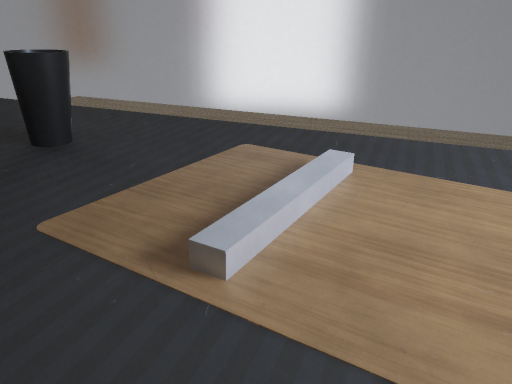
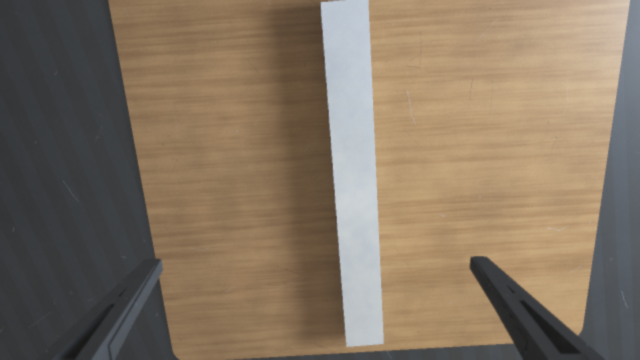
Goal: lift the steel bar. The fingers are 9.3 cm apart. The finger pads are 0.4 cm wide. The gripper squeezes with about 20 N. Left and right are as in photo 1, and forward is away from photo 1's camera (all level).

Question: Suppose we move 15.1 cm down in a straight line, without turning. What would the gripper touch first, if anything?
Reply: Nothing
